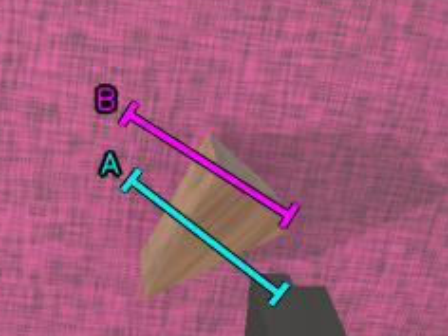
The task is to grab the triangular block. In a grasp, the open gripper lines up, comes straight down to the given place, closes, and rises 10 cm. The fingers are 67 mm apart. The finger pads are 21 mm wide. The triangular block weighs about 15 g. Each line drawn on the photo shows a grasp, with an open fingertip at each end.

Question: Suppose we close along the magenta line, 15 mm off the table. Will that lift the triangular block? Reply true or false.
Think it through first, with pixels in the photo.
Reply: Open fingertips: [128, 113] and [289, 215]
Way in: clear.
The fingers overlap it by 14 mm from their tips.
Width at the pads: 33 mm
Once gripped, the pads press on it head-on.
Weight: about 15 g
Center of mass: [211, 213], 13 mm horizontally from the middle of where it's gripped
The pads can hold that.
Answer: true
